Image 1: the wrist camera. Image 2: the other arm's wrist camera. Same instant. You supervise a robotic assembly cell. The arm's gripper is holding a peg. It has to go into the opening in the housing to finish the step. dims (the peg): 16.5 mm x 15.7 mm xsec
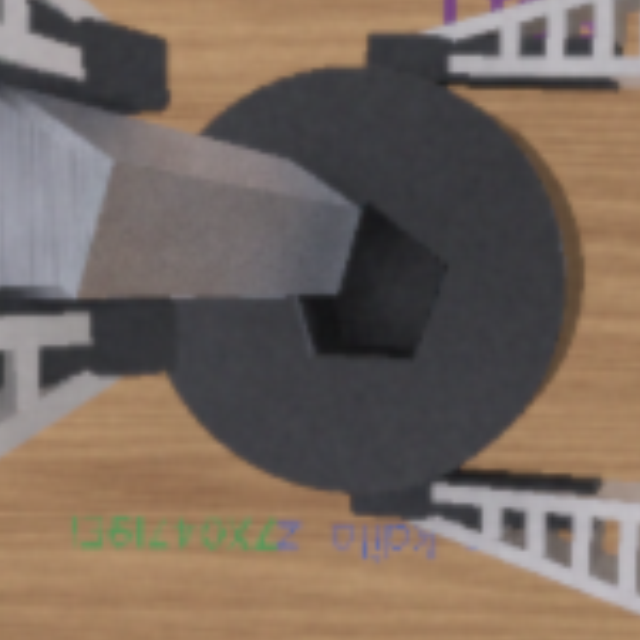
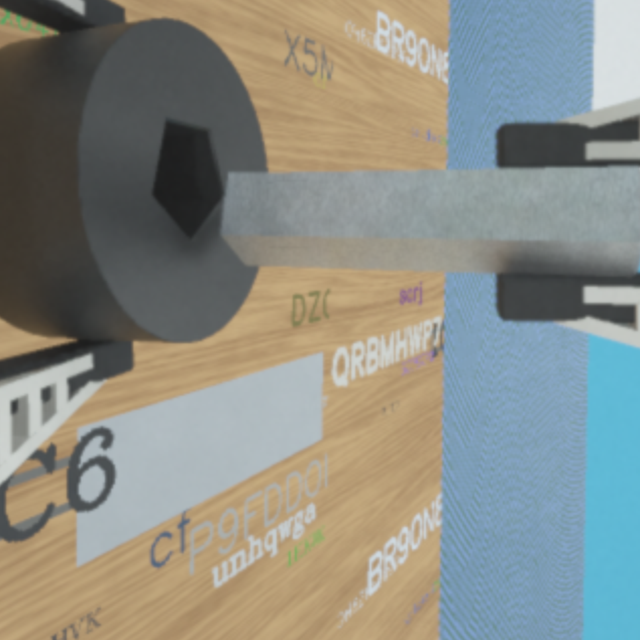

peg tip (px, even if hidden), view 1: (295, 235)
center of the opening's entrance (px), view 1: (364, 288)
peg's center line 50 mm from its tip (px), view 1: (84, 211)
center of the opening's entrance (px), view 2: (191, 177)
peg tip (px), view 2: (239, 214)
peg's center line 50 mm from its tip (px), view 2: (546, 216)
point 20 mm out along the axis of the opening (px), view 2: (304, 170)
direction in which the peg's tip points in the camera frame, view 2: [-0.95, -0.01, 0.30]
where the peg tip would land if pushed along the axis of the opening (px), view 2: (216, 215)
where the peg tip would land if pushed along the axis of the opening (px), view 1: (306, 235)
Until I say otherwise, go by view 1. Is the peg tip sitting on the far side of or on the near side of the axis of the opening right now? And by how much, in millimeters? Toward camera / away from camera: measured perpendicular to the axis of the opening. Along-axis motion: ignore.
far side, 6 mm
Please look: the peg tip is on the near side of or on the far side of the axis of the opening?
far side
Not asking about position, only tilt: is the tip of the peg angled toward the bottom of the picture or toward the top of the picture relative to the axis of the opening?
down
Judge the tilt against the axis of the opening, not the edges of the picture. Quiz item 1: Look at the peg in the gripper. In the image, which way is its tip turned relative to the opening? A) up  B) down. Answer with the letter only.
B
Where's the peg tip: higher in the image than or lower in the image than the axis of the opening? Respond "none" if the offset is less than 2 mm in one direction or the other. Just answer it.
higher
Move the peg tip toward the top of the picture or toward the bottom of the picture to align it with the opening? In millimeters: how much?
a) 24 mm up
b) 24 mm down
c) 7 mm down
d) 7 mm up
c
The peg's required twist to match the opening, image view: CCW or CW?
CW
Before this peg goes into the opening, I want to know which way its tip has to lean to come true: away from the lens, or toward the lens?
Away from the lens
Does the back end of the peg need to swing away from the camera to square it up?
No
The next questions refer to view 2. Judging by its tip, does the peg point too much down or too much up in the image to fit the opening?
up
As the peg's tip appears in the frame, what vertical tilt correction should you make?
Tip tilted down
